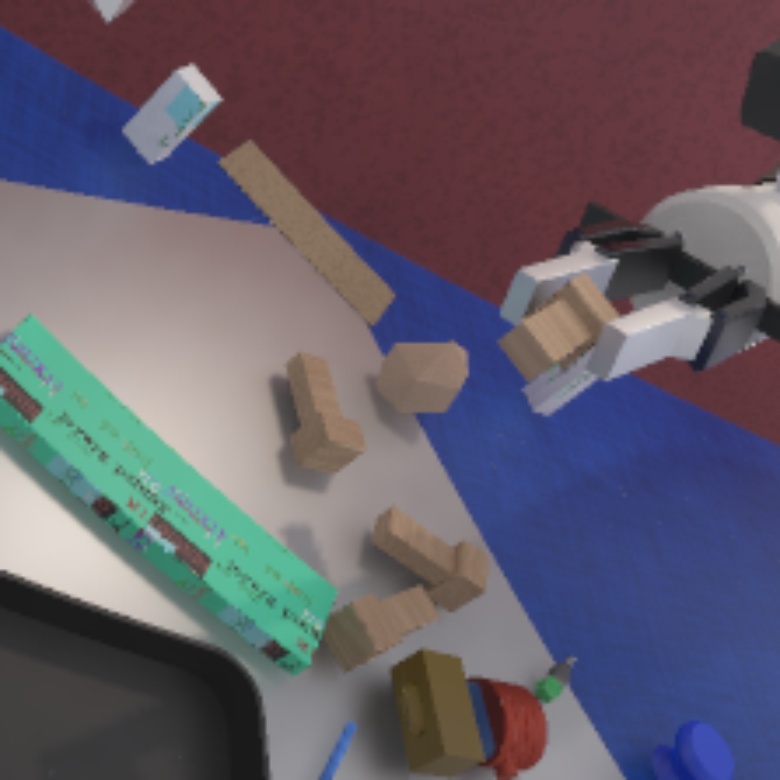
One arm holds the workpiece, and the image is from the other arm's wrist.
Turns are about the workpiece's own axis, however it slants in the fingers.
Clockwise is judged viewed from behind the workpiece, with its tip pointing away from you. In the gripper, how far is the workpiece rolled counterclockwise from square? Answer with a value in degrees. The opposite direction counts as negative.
25
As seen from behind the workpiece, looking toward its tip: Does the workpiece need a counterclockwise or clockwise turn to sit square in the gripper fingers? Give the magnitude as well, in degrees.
Clockwise, 25°
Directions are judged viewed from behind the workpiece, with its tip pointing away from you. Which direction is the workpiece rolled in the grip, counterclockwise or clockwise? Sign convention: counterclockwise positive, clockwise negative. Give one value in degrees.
25
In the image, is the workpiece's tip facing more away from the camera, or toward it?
Toward
